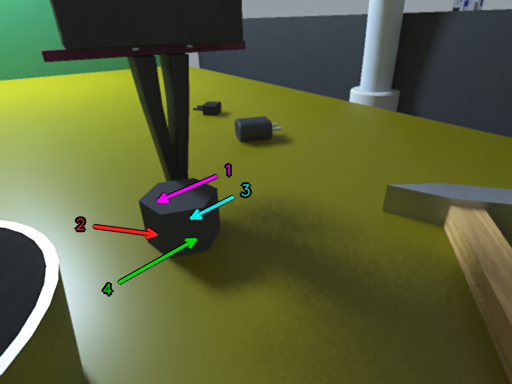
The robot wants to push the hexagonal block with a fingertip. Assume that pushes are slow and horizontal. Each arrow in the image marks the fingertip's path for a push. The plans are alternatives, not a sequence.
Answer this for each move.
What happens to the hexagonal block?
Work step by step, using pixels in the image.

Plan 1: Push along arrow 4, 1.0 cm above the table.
Center of mass: (182, 215)
Path: (119, 282) to (195, 239)
Looking along the push, its line passes 2.1 cm right of the center of mass.
Pushing on the right turns it counterclockwise.
Answer: It slides, and turns counterclockwise by about 35° (seen from above).

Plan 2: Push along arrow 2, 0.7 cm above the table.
Center of mass: (182, 215)
Path: (94, 226) to (155, 234)
Looking along the push, its line passes 1.2 cm right of the center of mass.
Pushing on the right turns it counterclockwise.
Answer: It slides, and turns counterclockwise by about 25° (seen from above).
